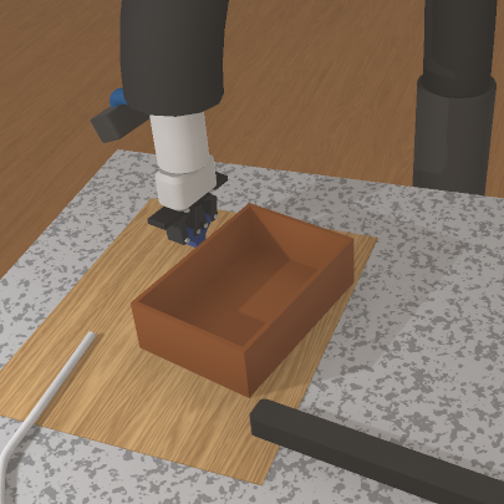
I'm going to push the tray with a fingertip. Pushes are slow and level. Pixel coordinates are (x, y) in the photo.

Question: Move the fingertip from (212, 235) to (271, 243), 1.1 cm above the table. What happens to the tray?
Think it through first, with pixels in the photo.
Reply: In the photo, it goes mostly right.
The center of mass is at (249, 298). Projected to the push's height, it's at (250, 303).
The push's line passes above the center of mass.
Pushing right, above the center of mass, turns it clockwise.
Answer: It slides, and turns clockwise by about 15° (seen from above).
